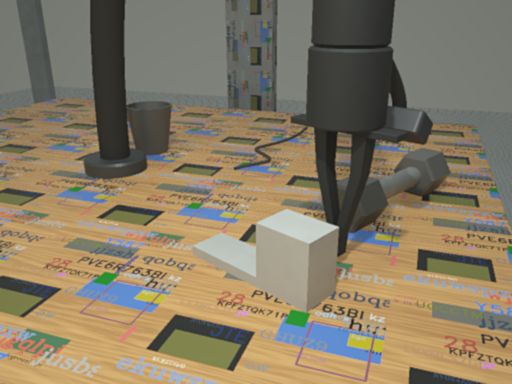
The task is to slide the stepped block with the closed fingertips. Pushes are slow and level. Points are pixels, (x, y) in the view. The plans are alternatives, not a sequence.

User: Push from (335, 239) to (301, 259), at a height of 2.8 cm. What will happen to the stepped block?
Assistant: It slides, and turns clockwise by about 10° (seen from above).

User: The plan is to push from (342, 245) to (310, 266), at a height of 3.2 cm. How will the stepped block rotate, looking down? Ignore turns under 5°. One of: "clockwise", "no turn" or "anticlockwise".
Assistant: clockwise
